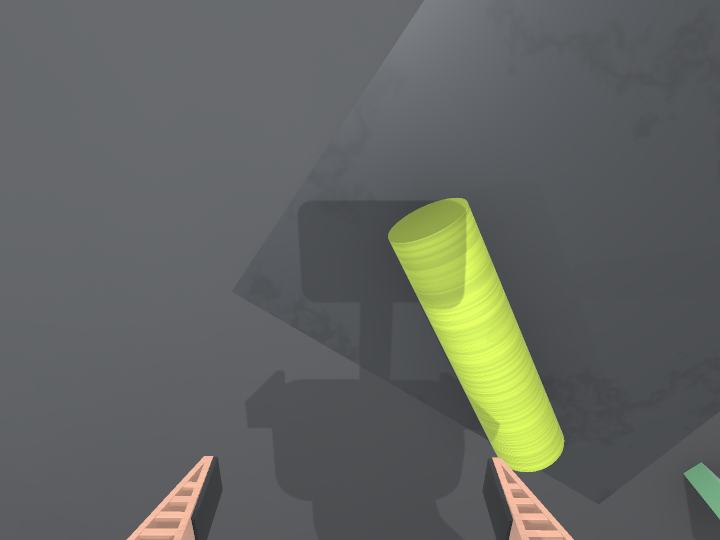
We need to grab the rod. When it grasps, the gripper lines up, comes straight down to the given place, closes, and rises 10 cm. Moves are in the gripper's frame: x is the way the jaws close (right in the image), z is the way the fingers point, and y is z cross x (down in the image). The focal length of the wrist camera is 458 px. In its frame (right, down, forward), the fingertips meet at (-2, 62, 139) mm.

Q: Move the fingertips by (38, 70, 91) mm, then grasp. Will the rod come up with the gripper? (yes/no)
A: no

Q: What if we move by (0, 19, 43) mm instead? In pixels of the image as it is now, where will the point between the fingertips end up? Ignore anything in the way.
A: (353, 421)

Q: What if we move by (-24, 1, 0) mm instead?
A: (274, 475)

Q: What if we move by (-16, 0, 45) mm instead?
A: (313, 380)

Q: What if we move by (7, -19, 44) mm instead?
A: (373, 341)
